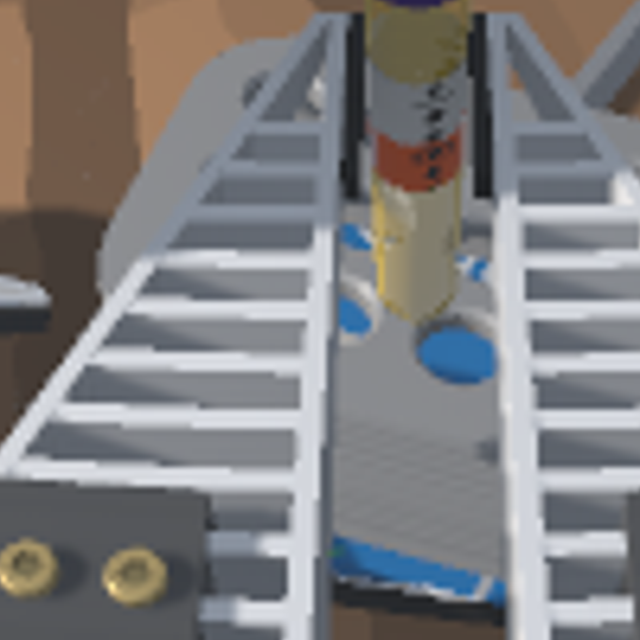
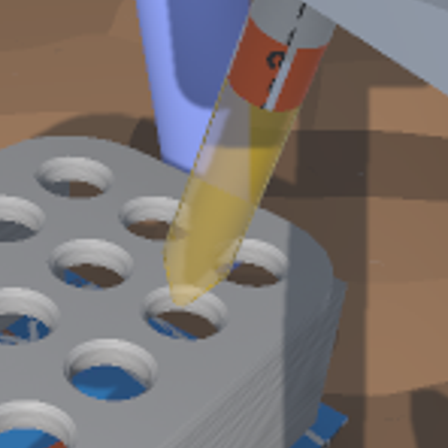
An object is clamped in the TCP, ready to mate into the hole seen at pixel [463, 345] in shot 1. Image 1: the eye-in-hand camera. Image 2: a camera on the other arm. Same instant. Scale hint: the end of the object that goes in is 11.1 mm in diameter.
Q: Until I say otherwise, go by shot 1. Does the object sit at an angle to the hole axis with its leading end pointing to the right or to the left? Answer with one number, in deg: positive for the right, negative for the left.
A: 4
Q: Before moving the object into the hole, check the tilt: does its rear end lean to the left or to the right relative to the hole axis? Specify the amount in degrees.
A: 4° left
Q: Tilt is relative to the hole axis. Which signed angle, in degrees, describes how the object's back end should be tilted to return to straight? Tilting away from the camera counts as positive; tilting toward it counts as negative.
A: +13°
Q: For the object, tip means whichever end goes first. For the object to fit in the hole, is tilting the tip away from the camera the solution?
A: No
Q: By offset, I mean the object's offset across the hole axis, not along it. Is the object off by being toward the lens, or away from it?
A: Toward the lens, 2 mm.
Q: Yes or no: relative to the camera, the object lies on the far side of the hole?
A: No
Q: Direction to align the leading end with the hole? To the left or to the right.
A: Right
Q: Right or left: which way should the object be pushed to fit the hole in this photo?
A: It should be pushed to the right.
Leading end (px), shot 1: (417, 315)
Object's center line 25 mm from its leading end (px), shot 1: (417, 232)
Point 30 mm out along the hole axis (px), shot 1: (491, 212)
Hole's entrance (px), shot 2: (184, 311)
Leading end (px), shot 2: (180, 300)
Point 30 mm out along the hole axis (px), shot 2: (204, 160)
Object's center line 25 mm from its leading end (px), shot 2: (224, 189)
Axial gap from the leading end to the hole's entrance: 8 mm
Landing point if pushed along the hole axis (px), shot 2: (175, 338)
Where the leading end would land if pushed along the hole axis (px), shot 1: (411, 348)
